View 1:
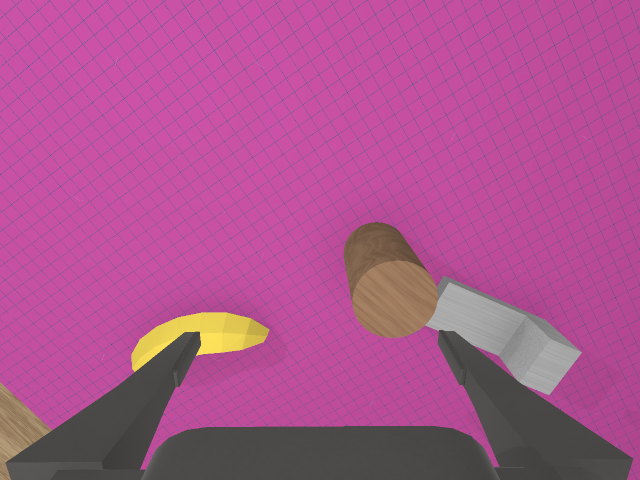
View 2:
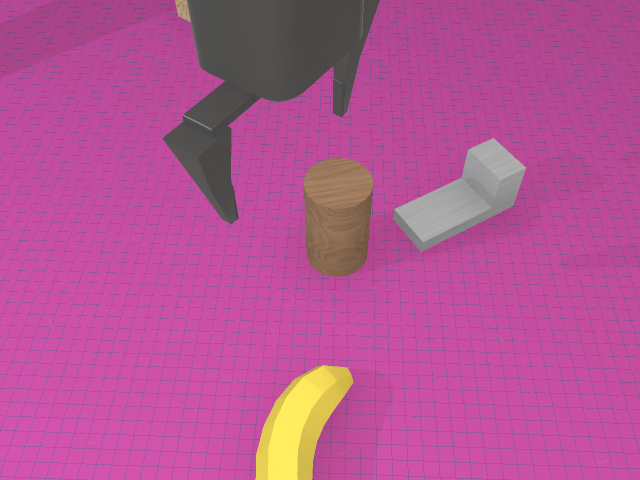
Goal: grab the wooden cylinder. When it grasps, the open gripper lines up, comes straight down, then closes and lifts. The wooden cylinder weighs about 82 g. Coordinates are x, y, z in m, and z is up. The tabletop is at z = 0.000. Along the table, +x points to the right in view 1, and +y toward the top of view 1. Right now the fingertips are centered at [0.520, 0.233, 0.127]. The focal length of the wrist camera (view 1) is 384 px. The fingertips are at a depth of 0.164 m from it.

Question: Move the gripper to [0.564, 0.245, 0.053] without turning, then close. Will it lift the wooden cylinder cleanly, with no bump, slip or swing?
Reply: No
